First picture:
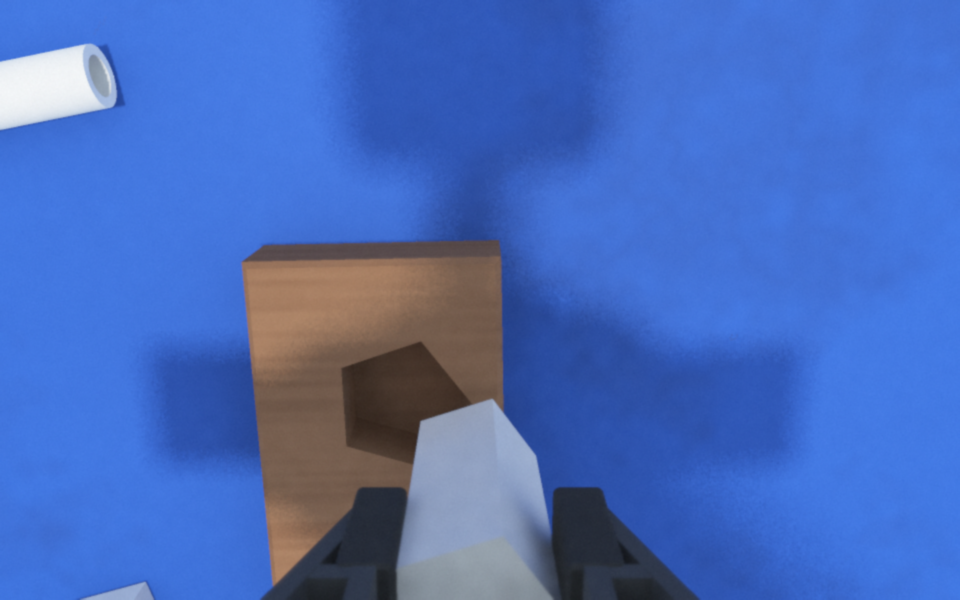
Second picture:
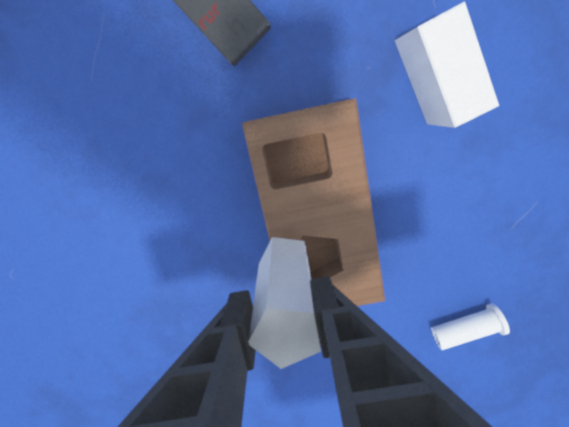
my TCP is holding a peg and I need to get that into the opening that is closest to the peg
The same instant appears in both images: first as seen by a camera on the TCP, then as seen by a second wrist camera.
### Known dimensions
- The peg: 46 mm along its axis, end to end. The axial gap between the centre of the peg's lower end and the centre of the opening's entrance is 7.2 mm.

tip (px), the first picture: (472, 456)
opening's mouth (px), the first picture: (401, 406)
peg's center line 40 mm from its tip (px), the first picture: (473, 586)
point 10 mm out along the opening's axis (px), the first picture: (396, 429)
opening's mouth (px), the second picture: (317, 259)
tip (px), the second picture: (285, 258)
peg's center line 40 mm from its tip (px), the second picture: (285, 322)
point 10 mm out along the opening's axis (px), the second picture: (319, 270)
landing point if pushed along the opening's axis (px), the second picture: (285, 251)
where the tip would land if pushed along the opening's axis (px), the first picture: (473, 438)

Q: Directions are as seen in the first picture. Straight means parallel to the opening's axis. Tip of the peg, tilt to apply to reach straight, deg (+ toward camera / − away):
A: 2°

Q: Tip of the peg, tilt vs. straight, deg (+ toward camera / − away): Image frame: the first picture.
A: -2°

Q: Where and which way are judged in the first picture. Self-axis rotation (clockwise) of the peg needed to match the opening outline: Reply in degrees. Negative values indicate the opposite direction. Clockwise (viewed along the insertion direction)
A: -1

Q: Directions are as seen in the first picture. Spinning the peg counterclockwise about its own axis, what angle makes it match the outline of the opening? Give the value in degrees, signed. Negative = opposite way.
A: 1

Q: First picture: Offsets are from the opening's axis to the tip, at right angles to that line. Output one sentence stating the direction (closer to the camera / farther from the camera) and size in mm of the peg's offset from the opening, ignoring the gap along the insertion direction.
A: The peg is 4.4 mm farther from the camera.

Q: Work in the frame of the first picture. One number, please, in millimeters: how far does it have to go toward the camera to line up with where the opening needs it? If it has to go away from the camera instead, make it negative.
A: +4.4 mm

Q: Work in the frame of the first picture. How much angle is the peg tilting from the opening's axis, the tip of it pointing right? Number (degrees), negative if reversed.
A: 0

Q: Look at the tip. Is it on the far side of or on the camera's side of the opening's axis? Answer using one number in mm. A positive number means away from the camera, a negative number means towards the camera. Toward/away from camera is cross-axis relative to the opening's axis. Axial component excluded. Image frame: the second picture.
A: -5.3

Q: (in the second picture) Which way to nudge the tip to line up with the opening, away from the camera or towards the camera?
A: away
